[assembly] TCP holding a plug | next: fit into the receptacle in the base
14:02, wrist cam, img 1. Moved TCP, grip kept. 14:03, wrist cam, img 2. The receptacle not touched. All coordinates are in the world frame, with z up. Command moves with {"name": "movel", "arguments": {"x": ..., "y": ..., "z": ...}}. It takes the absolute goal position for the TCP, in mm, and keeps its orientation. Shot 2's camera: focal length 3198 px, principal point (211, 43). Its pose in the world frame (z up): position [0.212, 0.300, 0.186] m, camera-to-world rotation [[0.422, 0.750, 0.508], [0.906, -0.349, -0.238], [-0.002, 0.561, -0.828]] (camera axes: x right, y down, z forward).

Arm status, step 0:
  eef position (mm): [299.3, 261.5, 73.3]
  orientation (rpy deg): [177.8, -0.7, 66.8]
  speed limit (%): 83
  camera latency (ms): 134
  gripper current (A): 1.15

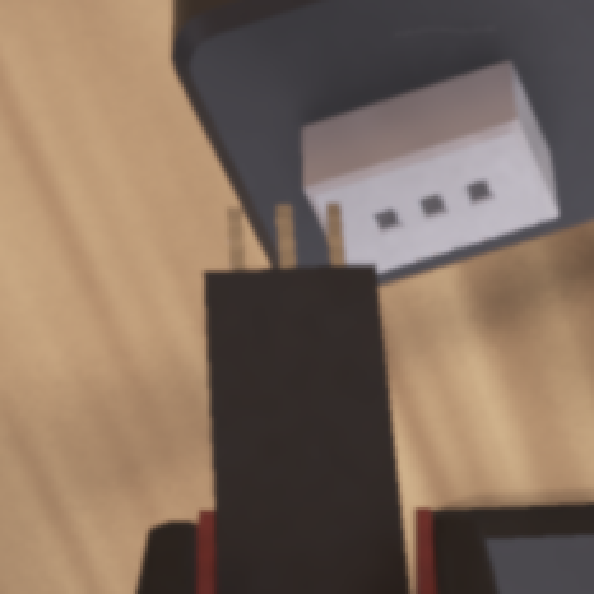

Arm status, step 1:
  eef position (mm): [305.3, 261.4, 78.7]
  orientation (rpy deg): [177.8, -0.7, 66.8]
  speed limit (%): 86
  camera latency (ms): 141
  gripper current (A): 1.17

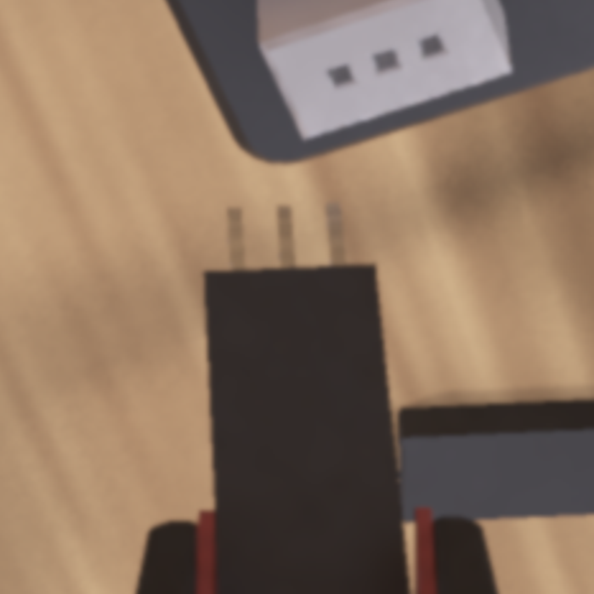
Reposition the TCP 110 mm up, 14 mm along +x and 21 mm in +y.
{"name": "movel", "arguments": {"x": 319.3, "y": 282.4, "z": 188.7}}
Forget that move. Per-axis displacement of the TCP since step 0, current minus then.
[6.0, -0.1, 5.4]
